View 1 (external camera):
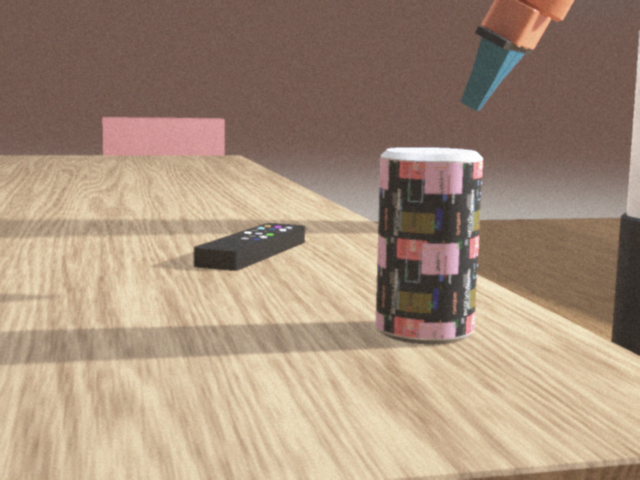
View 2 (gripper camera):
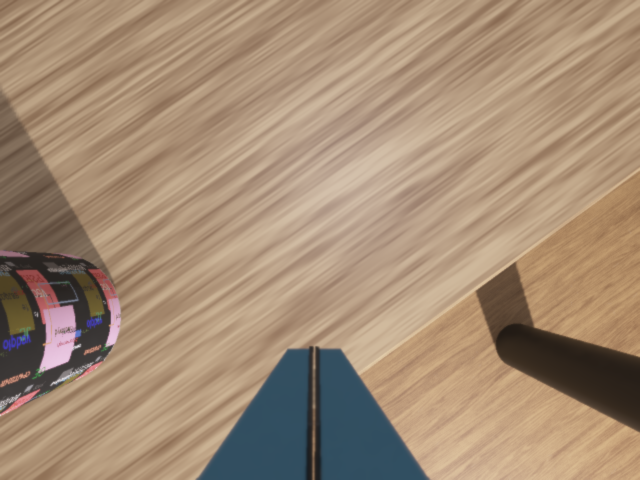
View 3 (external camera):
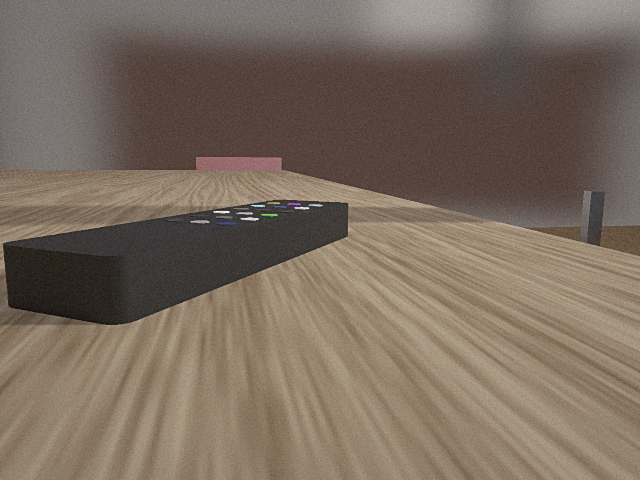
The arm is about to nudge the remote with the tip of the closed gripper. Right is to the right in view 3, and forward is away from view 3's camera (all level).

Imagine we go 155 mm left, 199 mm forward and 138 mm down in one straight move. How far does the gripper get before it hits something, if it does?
About 268 mm
